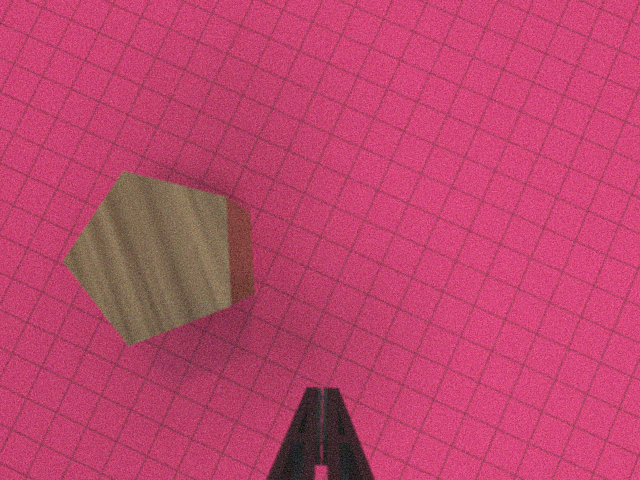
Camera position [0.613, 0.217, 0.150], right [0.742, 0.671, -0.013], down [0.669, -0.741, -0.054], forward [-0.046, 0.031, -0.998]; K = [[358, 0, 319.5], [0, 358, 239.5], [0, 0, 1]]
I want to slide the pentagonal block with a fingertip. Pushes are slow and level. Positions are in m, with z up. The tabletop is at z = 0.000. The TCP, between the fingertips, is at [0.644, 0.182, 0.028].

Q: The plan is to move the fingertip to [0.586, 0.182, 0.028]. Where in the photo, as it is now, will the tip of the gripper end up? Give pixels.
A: [194, 282]

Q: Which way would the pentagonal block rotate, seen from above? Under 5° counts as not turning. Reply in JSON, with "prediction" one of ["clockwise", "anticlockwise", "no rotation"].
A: {"prediction": "no rotation"}
